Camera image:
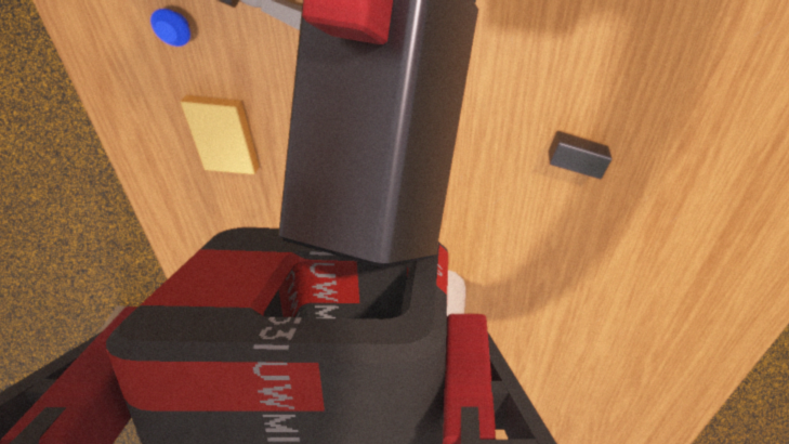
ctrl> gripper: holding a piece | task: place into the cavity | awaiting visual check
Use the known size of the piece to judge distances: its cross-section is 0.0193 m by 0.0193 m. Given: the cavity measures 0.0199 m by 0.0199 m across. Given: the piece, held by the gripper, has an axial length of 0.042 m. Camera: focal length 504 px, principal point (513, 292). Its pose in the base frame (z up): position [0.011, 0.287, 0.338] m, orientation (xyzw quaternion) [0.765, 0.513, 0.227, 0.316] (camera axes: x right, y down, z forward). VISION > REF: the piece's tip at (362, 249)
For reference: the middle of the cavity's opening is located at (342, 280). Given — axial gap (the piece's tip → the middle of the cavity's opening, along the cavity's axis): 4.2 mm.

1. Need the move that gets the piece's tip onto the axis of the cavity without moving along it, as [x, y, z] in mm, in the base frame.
[-2.2, -1.9, 3.5]
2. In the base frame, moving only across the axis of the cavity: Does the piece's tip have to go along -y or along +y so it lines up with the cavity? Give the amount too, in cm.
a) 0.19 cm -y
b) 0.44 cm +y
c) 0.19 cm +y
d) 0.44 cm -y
a
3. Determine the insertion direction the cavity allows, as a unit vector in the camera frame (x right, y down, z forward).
[-0.08, 0.87, 0.48]
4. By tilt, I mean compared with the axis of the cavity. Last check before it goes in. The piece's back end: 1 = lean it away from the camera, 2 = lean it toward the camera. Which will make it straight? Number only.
2
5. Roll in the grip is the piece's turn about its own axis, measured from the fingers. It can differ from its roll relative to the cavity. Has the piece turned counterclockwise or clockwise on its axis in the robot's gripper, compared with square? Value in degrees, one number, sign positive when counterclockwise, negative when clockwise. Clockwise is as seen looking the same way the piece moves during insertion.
-4
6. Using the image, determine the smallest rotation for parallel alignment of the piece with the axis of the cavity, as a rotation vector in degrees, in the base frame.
[5, 15, 7]
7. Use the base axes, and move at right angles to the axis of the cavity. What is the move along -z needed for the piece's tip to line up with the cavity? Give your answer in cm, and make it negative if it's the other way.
-0.35
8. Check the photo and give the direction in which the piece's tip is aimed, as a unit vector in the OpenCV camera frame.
[-0.20, 0.96, 0.21]
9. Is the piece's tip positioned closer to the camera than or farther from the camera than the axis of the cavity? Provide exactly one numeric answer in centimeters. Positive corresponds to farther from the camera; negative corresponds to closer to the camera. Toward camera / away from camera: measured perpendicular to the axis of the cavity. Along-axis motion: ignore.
0.29
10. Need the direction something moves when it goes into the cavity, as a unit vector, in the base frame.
[0.85, -0.44, 0.29]
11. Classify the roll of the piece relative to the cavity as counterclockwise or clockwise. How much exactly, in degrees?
clockwise, 25°
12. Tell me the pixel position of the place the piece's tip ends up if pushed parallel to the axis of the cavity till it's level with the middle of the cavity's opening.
(363, 271)
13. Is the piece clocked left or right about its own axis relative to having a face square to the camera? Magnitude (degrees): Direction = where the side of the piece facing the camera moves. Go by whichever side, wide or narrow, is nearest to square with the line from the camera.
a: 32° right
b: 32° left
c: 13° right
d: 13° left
b
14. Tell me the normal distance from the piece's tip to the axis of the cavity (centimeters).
0.45 cm
